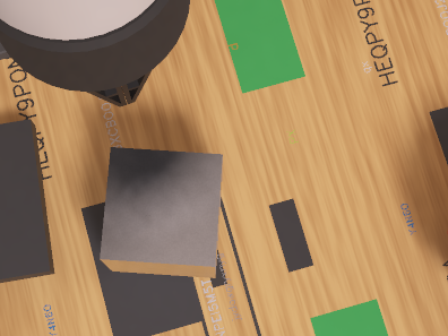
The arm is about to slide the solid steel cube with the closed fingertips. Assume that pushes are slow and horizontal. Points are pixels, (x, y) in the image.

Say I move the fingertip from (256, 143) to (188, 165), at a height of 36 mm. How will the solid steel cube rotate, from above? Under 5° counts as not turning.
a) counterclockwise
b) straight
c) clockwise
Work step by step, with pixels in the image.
In the image, it goes mostly left.
The center of mass is at (165, 215). Projected to the push's height, it's at (163, 210).
The push's line passes above the center of mass.
Pushing left, above the center of mass, turns it counterclockwise.
Answer: a
